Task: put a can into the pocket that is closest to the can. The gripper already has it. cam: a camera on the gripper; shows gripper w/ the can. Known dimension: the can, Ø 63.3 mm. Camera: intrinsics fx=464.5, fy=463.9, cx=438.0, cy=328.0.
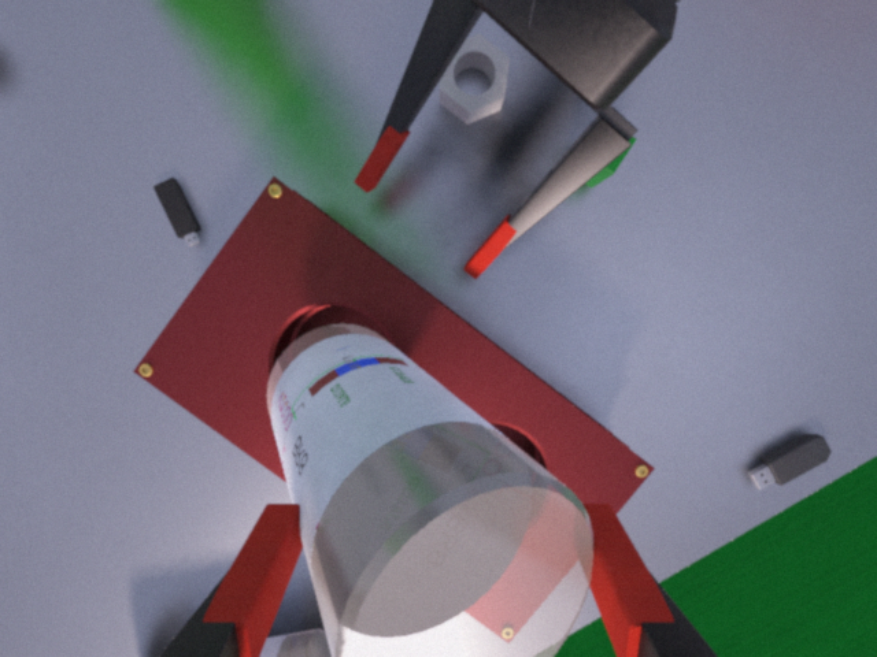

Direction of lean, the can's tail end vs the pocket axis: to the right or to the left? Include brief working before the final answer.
Leading end at x=338, y=388
50 mm back along its center line: x=369, y=435
If it were straight, that would be at x=308, y=418
The difference has a component of 57.2 px to the right
At about 2.72 px/mm, that's 57.2 / 2.72 = 21.0 mm
Its tail end leans asin(21.0 / 50) = 25° that way, so its leading end points to the left
Answer: Right
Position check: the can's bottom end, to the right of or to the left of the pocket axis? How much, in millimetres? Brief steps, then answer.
Leading end at x=338, y=388, pocket at x=333, y=366
Gap along the axis ≈ 26.1 mm
Pushed straight in, it lands at x=348, y=377
Its miss has a component of 15.1 px to the right
Scale that way ≈ 1.91 px/mm
Offset = 15.1 / 1.91 = 7.9 mm
Answer: Right, 7.9 mm
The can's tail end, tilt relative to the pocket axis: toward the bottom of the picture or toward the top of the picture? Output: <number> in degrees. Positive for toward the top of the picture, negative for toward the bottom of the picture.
-9
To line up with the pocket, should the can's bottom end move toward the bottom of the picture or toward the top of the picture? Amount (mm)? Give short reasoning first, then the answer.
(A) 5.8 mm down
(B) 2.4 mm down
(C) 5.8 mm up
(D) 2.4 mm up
Leading end at x=338, y=388, pocket at x=333, y=366
Gap along the axis ≈ 26.1 mm
Pushed straight in, it lands at x=348, y=377
Its miss has a component of 10.9 px toward the bottom of the picture
Scale that way ≈ 1.88 px/mm
Offset = 10.9 / 1.88 = 5.8 mm
Answer: C
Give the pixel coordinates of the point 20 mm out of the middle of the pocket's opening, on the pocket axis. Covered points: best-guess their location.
x=324, y=373
